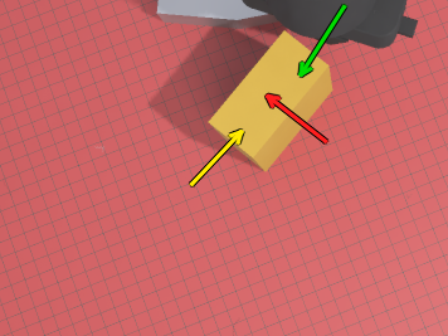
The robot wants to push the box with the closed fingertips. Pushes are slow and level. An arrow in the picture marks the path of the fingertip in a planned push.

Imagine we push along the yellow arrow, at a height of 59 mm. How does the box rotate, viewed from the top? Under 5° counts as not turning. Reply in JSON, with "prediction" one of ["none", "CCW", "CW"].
{"prediction": "none"}
